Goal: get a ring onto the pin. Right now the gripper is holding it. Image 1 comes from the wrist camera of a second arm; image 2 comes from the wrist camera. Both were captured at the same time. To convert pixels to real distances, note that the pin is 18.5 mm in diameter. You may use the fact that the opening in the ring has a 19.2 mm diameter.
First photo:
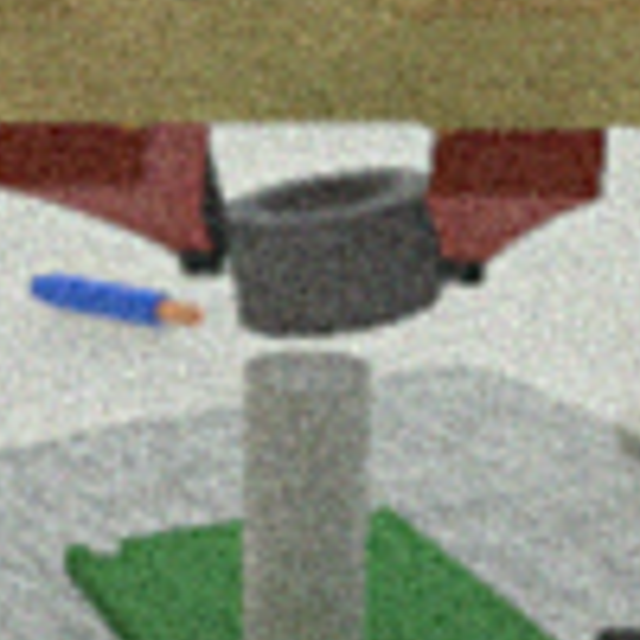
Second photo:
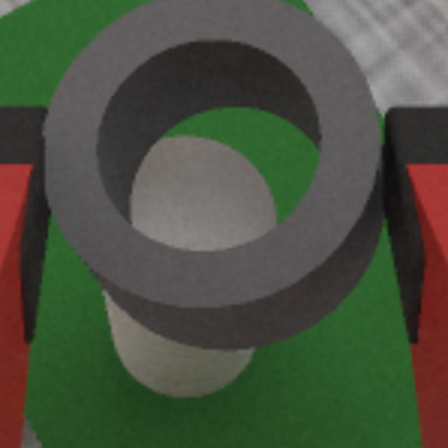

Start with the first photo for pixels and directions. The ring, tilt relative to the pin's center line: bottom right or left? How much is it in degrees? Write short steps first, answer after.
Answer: Bottom at [340, 307]
10 mm back along its center line: [331, 237]
If it were straight, that would be at [342, 237]
The difference has a component of 10.5 px left
At about 7.25 px/mm, that's 10.5 / 7.25 = 1.4 mm
Its top leans asin(1.4 / 10) = 8° that way, so its bottom points right
Answer: right, 8°
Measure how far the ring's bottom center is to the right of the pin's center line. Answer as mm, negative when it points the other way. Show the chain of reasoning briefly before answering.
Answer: Bottom at [340, 307], pin at [308, 368]
Gap along the axis ≈ 9.4 mm
Pushed straight on, it lands at [338, 371]
Its miss has a component of 30.0 px right
Scale that way ≈ 7.0 px/mm
Offset = 30.0 / 7.0 = 4.3 mm
Answer: +4.3
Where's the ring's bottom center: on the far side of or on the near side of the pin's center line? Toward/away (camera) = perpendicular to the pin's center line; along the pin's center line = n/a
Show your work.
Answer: The first photo: bottom at [340, 307], pin at [308, 368]
The second photo: bottom at [230, 201], pin at [184, 221]
Let g be the gap along the axis, d the offset away from the first photo's camera, and s the offset to the right in the first photo
s ≈ 4.3 mm
In the first photo it looks 8.5 mm out along the axis: 0.95 g + 0.31 d = 8.5
In the second photo it looks 1.9 mm out along the axis: 0.3 g + 0.95 d + 0.09 s = 1.9
Solving: g = 9.4 mm, d = -1.4 mm
Answer: near side
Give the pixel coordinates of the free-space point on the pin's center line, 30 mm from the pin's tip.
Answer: [313, 157]
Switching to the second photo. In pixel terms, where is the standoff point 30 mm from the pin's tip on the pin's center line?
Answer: [183, 112]
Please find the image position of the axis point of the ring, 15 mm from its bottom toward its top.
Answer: [209, 147]
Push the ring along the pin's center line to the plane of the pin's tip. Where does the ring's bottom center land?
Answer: [228, 230]
